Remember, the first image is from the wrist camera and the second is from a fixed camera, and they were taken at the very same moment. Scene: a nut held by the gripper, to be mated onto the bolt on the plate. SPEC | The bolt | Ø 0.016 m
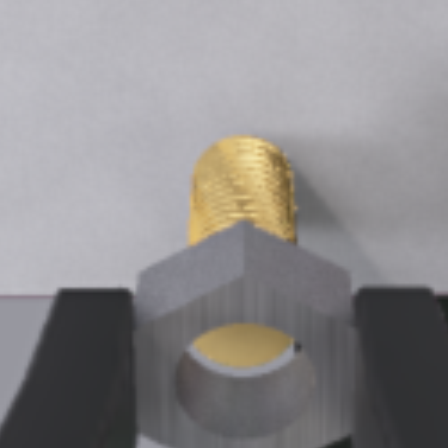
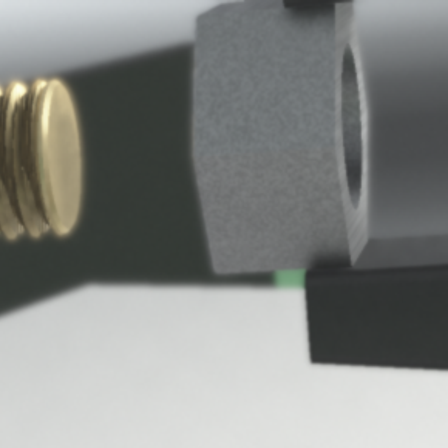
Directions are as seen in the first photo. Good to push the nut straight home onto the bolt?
No. Shift the nut 8.6 mm further from the camera. Then slide it straight on.
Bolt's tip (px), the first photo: (242, 321)
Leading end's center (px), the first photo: (243, 321)
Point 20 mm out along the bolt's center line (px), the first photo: (242, 406)
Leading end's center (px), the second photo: (215, 136)
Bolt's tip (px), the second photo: (64, 156)
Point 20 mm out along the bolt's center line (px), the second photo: (265, 141)
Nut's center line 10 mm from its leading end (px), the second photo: (315, 129)
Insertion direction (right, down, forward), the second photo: [-0.95, 0.04, 0.32]
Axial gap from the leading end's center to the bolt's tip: 13.7 mm
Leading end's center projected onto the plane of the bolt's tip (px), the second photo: (82, 146)
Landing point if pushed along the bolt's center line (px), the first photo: (243, 266)
